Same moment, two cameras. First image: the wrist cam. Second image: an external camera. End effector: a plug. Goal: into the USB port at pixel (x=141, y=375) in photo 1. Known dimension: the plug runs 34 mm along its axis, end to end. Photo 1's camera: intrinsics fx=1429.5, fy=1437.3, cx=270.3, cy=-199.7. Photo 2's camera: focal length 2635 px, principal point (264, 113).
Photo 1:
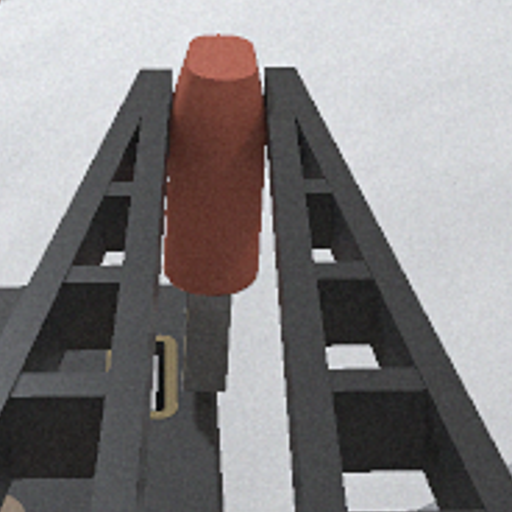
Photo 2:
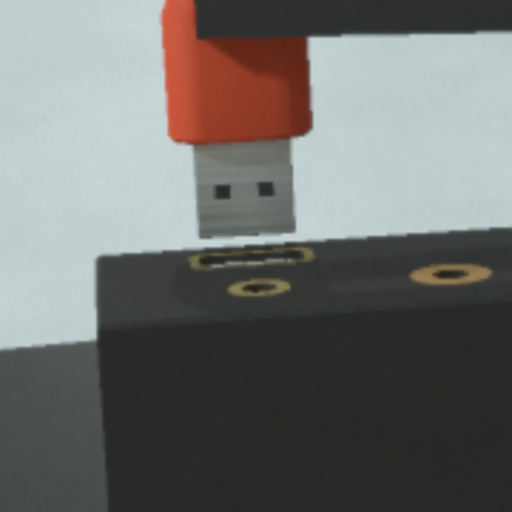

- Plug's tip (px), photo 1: (204, 359)
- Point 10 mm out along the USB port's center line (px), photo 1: (142, 287)
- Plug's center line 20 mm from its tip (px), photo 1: (214, 181)
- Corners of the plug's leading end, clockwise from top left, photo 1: (184, 326), (225, 328), (226, 394), (182, 392)
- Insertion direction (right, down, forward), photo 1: [-0.03, 0.98, 0.19]
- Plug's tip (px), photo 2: (246, 232)
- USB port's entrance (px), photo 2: (251, 258)
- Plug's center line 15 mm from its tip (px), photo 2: (239, 112)
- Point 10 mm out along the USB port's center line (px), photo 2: (246, 177)
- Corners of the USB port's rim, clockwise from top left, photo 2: (198, 257), (302, 250), (305, 259), (200, 267)
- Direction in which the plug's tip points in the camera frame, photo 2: [0.06, 0.99, 0.15]
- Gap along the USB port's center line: 1.7 mm
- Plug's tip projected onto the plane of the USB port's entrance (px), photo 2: (247, 246)
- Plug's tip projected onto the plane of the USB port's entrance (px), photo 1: (204, 373)

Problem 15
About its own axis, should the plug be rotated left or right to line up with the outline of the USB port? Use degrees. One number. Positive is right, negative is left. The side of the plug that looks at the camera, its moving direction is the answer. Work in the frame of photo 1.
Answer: 2

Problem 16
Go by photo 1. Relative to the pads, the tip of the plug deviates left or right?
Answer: Left

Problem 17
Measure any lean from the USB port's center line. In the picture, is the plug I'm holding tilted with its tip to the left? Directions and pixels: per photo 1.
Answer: Yes

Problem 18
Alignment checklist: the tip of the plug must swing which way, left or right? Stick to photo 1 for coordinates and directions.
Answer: right
